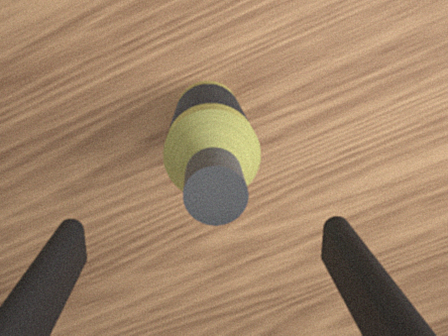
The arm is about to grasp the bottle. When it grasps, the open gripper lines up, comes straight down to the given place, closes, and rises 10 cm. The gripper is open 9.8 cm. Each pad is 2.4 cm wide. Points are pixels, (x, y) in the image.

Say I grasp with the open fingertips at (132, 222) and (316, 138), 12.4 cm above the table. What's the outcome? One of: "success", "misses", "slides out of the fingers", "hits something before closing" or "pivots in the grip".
success
